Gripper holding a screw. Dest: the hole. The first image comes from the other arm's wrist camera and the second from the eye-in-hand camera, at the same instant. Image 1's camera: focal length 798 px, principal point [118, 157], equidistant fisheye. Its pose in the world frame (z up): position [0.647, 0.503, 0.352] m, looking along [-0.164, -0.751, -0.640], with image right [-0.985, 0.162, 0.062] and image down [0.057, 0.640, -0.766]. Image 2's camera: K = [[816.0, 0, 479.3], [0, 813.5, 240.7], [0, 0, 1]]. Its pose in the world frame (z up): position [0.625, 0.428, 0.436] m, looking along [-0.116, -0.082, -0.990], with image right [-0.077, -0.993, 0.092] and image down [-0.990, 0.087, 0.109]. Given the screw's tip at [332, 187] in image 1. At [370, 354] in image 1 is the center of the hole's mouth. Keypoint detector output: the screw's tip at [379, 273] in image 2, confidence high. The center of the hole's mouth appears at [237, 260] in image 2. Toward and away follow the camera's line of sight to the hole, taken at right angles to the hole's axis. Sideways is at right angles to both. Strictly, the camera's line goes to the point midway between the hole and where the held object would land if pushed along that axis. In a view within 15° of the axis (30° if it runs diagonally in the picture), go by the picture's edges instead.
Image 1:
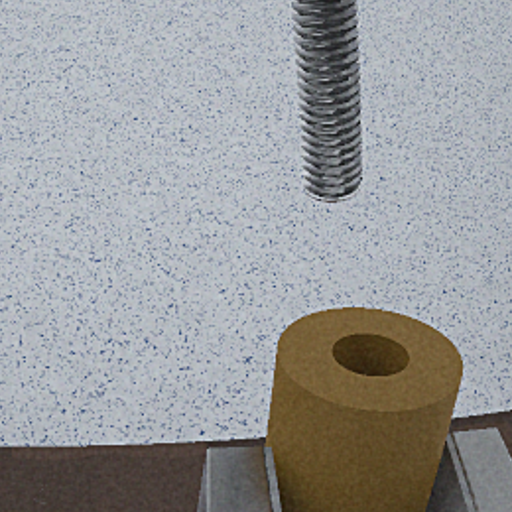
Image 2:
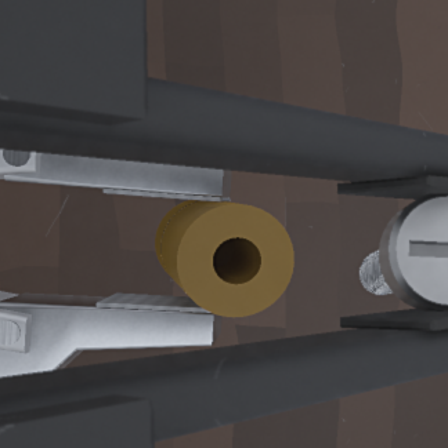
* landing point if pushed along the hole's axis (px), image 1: [324, 257]
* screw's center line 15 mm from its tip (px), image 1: [328, 82]
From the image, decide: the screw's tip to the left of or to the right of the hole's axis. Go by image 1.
left
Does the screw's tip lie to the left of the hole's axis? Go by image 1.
yes
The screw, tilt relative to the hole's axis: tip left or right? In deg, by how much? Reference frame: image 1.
5.4° right
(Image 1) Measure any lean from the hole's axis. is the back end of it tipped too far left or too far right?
left
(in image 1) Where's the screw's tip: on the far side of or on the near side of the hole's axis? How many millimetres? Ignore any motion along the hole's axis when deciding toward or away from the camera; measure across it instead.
22.7 mm to the far side
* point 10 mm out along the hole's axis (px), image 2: [247, 266]
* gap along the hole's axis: 10.2 mm
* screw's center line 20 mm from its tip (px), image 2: [401, 266]
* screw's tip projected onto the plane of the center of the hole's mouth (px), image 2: [362, 268]
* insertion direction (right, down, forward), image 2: [-0.44, -0.07, 0.89]
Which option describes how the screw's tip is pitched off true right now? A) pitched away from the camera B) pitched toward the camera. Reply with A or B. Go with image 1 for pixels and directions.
A
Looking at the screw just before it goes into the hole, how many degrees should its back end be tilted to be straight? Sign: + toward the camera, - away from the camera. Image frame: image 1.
-12.2°
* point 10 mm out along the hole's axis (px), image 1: [384, 272]
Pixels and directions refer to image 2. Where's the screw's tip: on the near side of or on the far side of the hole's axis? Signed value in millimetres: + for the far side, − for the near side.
22.7
